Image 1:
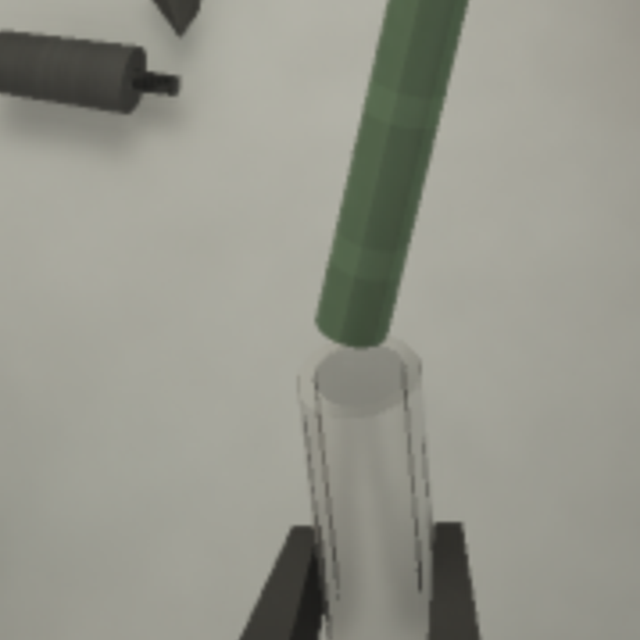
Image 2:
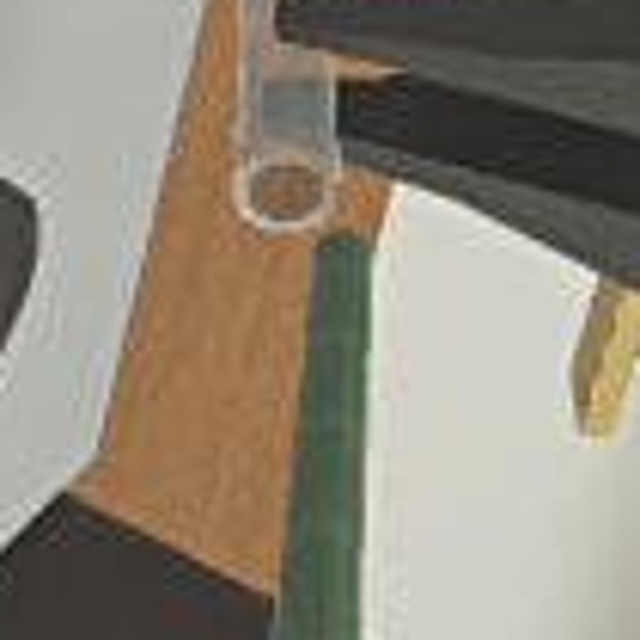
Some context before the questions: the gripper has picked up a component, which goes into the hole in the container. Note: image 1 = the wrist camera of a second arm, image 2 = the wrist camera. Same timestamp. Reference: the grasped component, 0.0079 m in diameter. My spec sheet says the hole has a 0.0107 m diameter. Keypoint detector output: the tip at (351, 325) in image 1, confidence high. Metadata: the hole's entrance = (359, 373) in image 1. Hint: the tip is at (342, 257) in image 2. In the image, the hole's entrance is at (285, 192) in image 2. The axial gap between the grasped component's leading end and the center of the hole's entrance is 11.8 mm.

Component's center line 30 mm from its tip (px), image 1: (415, 54)
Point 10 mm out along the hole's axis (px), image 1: (352, 297)
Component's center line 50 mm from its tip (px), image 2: (325, 508)
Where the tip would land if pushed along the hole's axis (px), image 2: (340, 192)
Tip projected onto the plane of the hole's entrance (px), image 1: (361, 420)
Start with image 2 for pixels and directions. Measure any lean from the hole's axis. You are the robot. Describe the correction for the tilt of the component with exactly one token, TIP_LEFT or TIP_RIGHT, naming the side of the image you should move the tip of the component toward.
TIP_LEFT
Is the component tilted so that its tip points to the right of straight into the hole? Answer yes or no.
yes
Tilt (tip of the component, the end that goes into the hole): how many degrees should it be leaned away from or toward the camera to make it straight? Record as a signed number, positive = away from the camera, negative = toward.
-17°
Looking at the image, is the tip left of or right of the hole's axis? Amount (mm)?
Right, 8 mm
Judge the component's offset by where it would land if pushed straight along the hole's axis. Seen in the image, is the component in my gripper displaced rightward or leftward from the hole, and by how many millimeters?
Rightward, 8 mm
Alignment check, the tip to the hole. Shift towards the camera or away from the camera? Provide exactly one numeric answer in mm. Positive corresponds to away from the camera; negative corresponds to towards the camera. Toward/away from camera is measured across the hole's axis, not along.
0
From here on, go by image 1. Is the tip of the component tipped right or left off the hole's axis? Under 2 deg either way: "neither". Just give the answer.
Left
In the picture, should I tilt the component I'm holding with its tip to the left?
No
